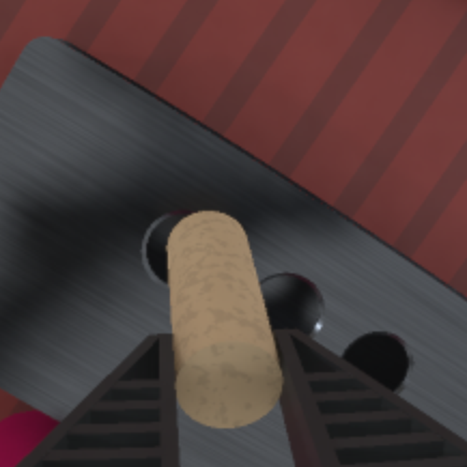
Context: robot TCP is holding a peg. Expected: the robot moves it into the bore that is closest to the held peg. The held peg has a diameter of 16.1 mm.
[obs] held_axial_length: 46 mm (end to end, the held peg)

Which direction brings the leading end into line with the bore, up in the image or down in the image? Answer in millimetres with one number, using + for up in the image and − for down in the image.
-3.6

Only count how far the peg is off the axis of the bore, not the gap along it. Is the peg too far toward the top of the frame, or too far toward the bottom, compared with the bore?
Too far toward the top

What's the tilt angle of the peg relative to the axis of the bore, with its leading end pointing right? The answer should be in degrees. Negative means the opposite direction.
-0.8

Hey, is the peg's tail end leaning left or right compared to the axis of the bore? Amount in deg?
0.8° right

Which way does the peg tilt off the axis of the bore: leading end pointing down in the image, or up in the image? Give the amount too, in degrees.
12.7° up

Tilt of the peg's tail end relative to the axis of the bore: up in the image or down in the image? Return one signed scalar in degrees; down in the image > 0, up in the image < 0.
12.7
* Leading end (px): (207, 248)
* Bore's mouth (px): (184, 252)
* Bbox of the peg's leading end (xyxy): [167, 211, 247, 283]
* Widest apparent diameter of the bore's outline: 76 px
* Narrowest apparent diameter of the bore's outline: 74 px
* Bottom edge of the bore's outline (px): (184, 288)
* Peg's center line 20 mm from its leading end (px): (215, 298)
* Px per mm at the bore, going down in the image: 4.6
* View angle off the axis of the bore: 14.0°
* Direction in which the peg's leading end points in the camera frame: [-0.03, -0.49, 0.87]
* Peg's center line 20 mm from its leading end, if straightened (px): (214, 275)
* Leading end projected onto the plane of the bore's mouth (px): (204, 235)
